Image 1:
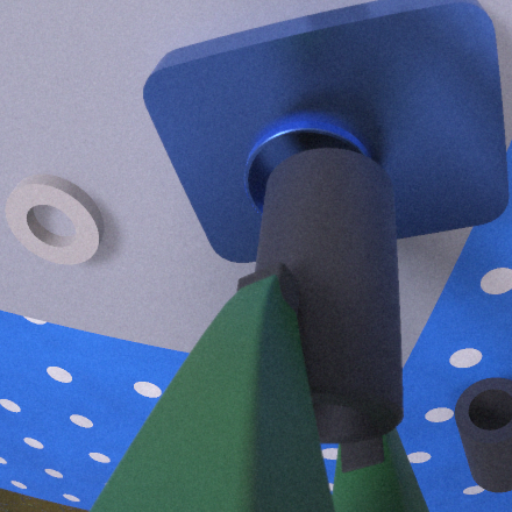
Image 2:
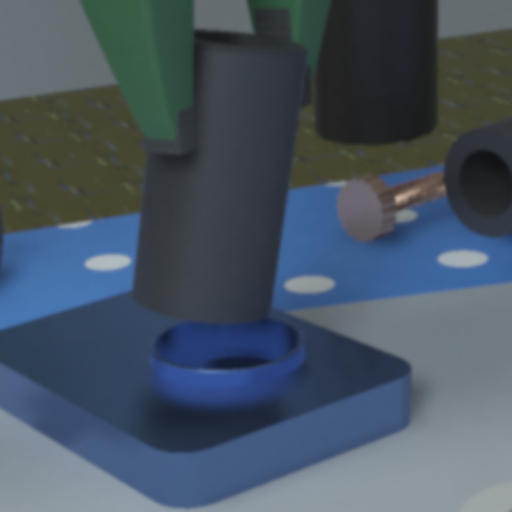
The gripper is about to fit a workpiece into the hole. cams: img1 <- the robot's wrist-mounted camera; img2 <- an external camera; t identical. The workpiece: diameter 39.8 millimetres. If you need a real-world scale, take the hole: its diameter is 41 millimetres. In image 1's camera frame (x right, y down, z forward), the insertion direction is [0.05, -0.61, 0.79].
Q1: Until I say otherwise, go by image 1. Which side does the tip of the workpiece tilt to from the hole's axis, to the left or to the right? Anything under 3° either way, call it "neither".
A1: neither

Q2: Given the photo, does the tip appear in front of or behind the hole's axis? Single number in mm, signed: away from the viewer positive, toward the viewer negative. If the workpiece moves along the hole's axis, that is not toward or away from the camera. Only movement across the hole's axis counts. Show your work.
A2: Image 1: tip at x=329, y=194, hole at x=309, y=185
Image 2: tip at x=201, y=301, hole at x=226, y=341
Let g be the gap along the axis, d the offset away from image 1's camera, and s the offset to the right in image 1
s ≈ 6.8 mm
In image 1 it looks 2.2 mm out along the axis: 0.59 g + 0.8 d - 0.02 s = 2.2
In image 2 it looks 11.5 mm out along the axis: 0.93 g + 0.12 d + 0.35 s = 11.5
Solving: g = 10.4 mm, d = -4.8 mm
Answer: -4.8

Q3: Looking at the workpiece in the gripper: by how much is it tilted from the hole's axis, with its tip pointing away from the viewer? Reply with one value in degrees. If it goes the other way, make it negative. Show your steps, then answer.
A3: If it were straight, the workpiece would be seen about 37° from end-on
It's seen about 48° from end-on
Its rear end leans 48 - 37 = 11° away from the viewer, so its tip points toward the viewer
Answer: -11
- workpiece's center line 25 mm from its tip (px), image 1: x=327, y=260
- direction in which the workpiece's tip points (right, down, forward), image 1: [0.05, -0.75, 0.66]
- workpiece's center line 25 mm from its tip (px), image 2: x=212, y=215
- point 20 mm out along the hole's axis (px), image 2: x=223, y=274
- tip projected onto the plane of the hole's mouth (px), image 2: x=203, y=336
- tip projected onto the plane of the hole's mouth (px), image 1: x=330, y=175

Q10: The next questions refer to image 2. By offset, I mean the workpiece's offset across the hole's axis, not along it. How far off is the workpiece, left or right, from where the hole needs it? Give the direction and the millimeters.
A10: 6.6 mm left
